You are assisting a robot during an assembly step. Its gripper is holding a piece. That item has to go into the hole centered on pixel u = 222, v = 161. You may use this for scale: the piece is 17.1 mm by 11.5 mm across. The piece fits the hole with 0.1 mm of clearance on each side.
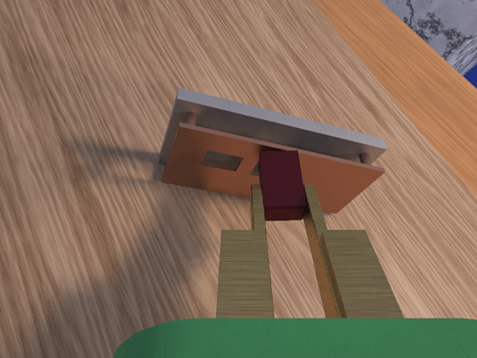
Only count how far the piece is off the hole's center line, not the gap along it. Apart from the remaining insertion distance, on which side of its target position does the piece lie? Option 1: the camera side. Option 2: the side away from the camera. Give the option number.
1
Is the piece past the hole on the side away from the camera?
No
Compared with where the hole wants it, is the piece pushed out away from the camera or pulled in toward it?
Pulled in
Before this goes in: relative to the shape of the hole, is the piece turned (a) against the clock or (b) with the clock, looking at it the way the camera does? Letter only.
a
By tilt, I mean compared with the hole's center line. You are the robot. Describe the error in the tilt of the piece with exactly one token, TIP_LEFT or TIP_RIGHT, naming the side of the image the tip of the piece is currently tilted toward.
TIP_LEFT
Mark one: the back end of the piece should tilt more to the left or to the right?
left
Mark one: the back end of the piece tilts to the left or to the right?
right
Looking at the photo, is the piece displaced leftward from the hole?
No
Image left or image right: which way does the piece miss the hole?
Image right
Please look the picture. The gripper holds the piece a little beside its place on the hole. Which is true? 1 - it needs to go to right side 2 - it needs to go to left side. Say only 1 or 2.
2
